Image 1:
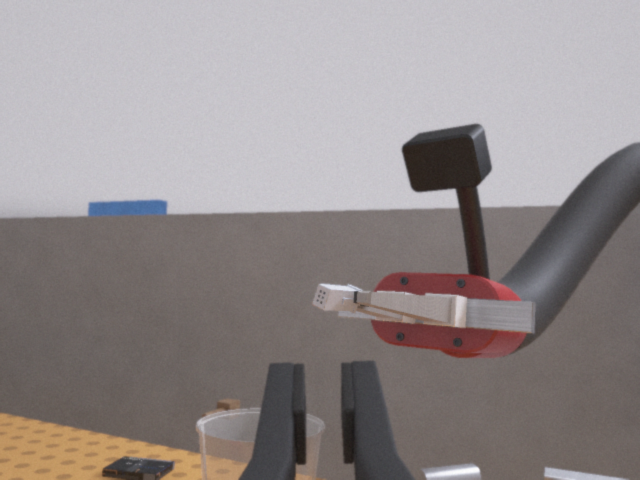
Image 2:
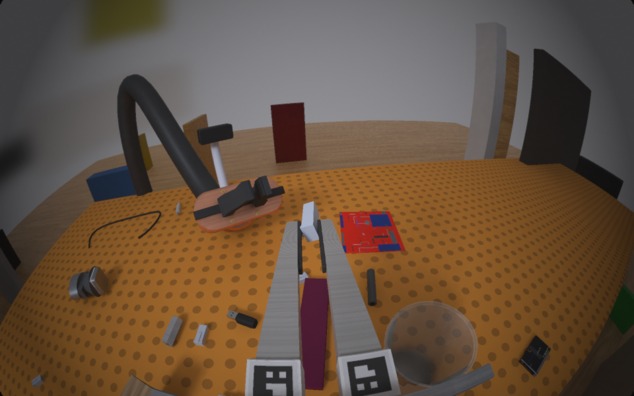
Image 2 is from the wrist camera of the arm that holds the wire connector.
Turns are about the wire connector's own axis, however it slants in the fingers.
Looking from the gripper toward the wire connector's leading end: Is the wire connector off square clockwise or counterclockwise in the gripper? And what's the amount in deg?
17.7° counterclockwise
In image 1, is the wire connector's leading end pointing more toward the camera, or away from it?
Toward
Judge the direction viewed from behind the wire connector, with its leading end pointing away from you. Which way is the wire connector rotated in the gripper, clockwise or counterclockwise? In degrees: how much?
17.7° counterclockwise
